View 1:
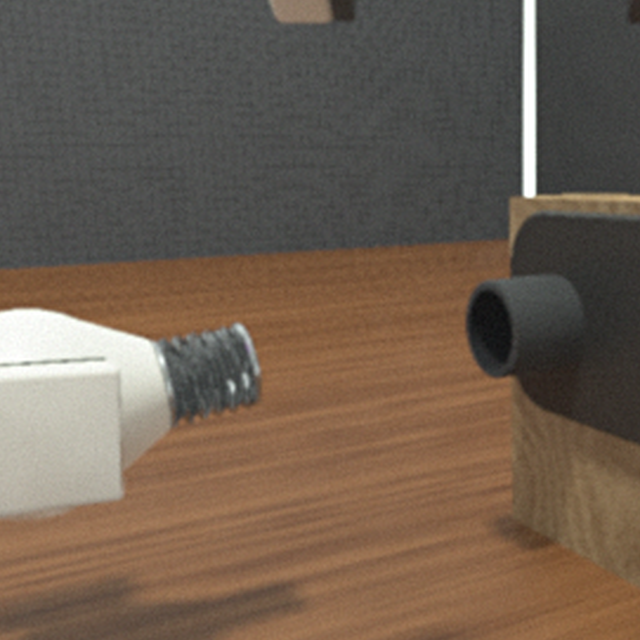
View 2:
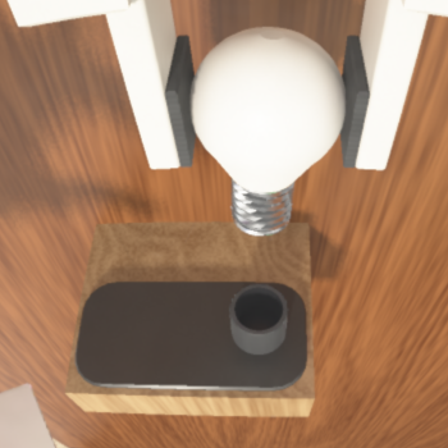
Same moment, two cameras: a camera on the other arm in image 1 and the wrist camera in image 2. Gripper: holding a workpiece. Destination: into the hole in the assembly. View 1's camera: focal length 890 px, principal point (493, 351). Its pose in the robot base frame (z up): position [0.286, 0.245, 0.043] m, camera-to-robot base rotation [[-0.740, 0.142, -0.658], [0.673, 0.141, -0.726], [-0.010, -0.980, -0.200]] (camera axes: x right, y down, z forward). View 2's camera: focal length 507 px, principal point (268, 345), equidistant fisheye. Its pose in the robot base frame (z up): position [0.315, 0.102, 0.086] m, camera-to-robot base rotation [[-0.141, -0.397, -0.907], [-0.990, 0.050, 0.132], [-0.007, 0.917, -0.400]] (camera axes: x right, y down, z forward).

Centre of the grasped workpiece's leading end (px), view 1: (248, 364)
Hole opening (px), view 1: (490, 330)
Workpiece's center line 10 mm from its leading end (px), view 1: (184, 379)
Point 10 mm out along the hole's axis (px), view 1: (442, 335)
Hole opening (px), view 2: (258, 308)
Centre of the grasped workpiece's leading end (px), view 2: (260, 215)
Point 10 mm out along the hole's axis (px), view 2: (258, 292)
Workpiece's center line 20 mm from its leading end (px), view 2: (265, 148)
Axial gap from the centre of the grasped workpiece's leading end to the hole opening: 45.1 mm
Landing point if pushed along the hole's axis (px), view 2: (260, 306)
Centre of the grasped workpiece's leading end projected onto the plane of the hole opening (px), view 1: (488, 334)

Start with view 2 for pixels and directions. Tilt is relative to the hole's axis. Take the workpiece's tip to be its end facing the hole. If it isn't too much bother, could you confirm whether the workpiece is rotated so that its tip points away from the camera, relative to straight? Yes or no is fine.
No

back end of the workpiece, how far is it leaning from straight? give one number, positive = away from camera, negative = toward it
+6.1°

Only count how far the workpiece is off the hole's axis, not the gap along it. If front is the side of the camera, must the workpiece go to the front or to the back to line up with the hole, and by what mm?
To the front, 0.8 mm.

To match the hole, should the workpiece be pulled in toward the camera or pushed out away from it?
Pulled in

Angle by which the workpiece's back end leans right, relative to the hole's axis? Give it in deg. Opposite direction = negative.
+2.1

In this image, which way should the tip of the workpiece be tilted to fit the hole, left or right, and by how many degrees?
Right, 2.1 degrees

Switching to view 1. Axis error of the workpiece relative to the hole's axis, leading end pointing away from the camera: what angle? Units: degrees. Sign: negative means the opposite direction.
-3.3

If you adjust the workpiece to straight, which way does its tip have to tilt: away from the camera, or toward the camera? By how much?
Away from the camera, 3.3 degrees
